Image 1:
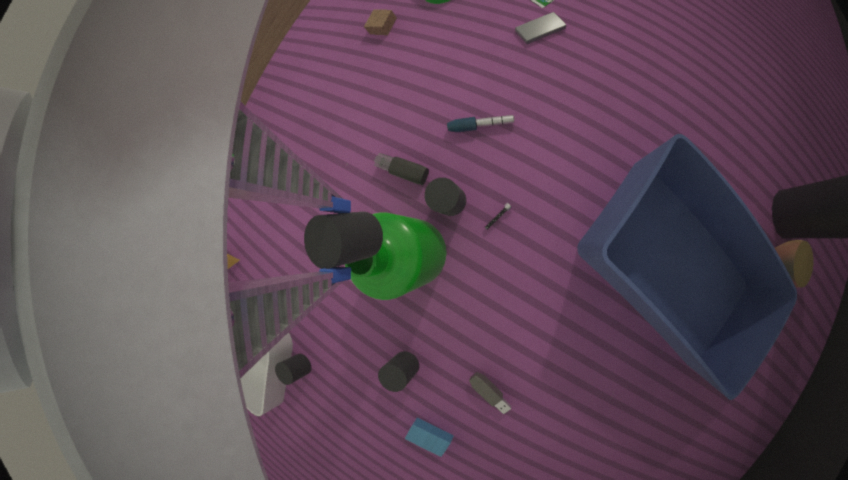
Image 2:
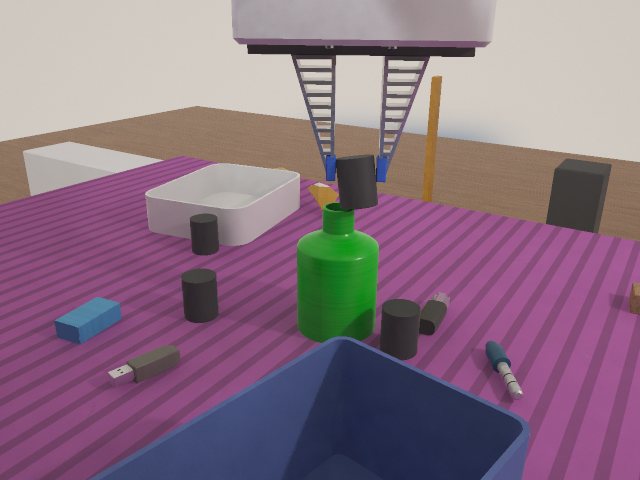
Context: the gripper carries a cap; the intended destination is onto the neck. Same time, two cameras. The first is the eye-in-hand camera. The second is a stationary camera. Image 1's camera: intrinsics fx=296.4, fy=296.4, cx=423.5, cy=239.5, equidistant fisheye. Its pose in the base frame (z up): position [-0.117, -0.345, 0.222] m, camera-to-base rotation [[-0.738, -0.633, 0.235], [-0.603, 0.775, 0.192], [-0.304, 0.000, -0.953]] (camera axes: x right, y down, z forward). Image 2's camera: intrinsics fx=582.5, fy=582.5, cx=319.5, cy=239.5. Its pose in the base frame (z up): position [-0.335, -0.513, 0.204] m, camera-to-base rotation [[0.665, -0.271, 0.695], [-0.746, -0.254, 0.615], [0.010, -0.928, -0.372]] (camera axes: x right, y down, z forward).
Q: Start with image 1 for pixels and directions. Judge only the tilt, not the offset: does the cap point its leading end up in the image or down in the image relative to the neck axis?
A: Up
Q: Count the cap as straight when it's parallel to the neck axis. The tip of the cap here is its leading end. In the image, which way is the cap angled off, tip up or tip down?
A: Tip up
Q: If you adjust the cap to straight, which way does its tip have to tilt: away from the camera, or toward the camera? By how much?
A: Away from the camera, 10 degrees
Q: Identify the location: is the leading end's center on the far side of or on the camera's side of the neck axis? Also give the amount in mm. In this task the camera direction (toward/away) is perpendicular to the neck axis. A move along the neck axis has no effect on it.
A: 5.4 mm to the camera's side
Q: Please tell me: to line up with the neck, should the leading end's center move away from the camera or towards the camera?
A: Away
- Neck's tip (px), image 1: [359, 259]
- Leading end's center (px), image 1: [364, 234]
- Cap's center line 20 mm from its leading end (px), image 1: [338, 239]
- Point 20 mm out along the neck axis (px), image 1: [337, 261]
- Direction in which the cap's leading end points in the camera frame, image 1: [0.45, -0.12, 0.88]
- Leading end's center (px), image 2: [359, 206]
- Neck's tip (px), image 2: [338, 206]
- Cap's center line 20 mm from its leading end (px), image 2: [356, 174]
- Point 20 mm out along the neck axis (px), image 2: [339, 176]
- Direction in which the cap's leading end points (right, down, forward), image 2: [0.11, 0.97, 0.21]
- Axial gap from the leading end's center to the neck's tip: 2.5 mm
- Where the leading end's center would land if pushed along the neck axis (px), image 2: [359, 209]
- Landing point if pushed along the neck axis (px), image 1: [366, 234]
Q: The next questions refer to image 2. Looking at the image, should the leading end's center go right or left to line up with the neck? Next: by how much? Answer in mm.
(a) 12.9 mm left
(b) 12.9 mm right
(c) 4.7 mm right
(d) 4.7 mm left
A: a
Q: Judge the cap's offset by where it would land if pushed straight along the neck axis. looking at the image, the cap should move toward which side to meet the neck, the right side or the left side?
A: the left side
